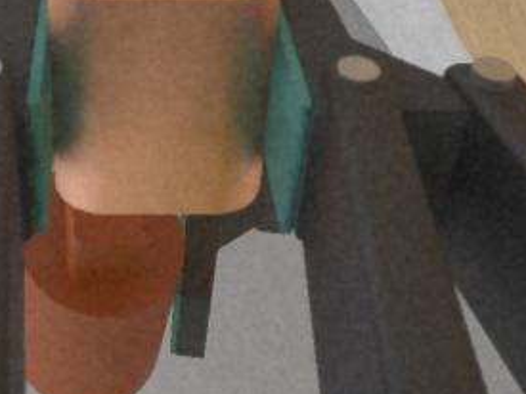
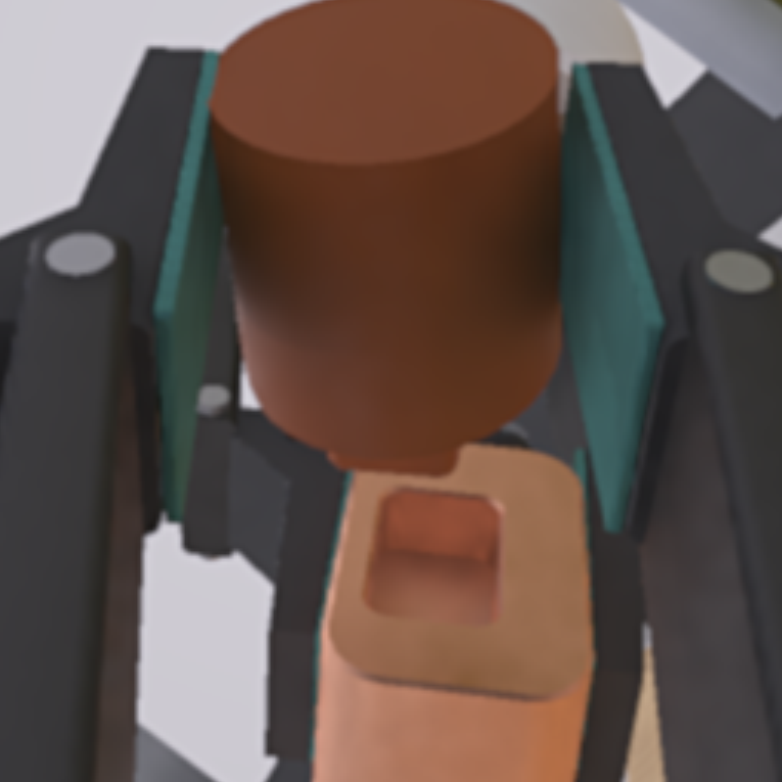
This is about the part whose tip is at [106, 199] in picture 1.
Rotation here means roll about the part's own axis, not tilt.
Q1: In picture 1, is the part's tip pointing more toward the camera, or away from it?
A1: Toward

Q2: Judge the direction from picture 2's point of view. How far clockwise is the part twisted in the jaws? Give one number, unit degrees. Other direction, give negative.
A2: 12

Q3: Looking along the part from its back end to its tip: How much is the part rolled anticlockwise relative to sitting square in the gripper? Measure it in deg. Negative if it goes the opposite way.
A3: -12

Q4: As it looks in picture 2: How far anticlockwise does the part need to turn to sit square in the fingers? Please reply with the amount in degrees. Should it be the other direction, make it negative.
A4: 12

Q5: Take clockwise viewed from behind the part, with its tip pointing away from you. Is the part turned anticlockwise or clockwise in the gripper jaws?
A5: Clockwise

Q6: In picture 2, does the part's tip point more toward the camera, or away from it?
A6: Away
